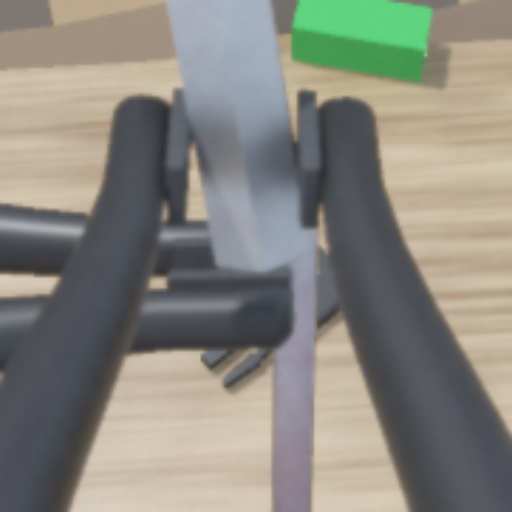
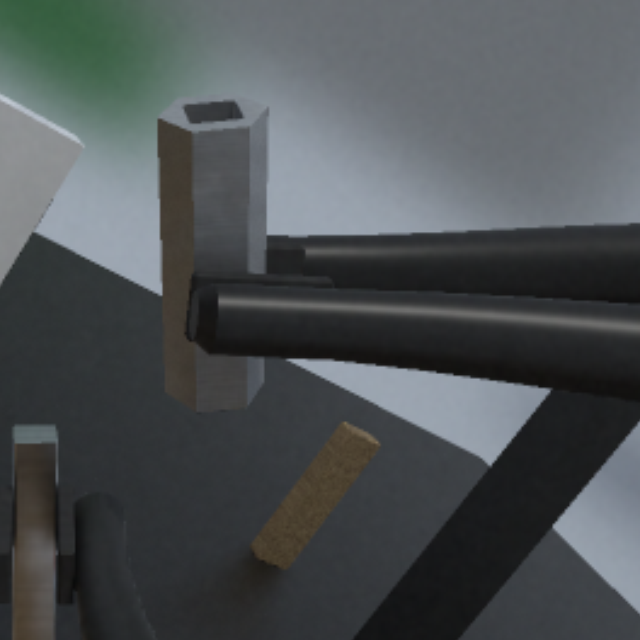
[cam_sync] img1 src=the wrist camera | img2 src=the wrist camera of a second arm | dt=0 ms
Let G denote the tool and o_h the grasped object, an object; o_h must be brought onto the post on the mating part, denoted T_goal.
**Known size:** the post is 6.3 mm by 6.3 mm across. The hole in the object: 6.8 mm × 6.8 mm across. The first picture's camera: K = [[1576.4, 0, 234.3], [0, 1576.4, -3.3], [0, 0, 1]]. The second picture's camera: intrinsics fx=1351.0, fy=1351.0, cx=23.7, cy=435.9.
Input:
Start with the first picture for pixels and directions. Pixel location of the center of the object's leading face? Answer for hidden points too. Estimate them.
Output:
x=263, y=248
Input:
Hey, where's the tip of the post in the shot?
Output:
x=296, y=207
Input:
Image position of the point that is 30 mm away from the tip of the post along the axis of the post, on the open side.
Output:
x=299, y=18
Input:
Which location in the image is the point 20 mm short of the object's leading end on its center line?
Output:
x=238, y=105
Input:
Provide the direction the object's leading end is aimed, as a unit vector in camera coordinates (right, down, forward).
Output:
[0.16, 0.94, 0.30]
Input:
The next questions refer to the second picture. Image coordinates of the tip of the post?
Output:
x=35, y=434
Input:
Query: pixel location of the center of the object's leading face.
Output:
x=214, y=389
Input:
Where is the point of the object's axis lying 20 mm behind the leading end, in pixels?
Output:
x=213, y=260
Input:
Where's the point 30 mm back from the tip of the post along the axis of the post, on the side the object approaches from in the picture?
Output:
x=37, y=233
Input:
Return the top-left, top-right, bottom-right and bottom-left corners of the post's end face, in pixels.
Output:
x=12, y=425, x=55, y=425, x=58, y=442, x=14, y=443
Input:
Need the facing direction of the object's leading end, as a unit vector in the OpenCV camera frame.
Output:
[0.08, 0.83, 0.55]
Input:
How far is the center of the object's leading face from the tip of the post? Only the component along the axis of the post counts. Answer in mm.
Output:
8.7 mm
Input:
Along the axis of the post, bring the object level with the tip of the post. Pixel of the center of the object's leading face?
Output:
x=210, y=445
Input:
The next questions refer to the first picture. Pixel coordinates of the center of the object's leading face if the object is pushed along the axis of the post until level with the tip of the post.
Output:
x=263, y=305
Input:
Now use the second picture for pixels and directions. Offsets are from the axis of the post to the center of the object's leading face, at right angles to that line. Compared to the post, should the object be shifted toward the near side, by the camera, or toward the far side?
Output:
Toward the far side, 1.8 mm.
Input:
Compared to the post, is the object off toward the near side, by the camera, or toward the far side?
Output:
Toward the near side, 1.8 mm.
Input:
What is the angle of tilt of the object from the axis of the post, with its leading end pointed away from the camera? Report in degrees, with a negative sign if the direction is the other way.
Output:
10
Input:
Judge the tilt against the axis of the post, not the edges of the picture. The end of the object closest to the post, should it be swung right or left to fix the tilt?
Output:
It should be swung left.
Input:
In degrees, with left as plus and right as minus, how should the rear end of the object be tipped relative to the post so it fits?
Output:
-4°
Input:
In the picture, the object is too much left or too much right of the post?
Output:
Too much right
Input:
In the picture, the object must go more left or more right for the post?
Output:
More left
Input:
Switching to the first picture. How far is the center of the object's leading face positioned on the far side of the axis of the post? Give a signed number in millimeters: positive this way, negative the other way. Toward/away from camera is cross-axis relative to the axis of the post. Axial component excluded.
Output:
-25.0
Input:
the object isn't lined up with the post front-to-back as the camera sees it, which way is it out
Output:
forward, toward the camera
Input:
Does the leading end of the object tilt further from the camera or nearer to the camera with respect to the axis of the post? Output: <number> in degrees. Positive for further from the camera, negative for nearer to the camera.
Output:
-5
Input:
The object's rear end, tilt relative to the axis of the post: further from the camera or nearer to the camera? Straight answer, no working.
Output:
Further
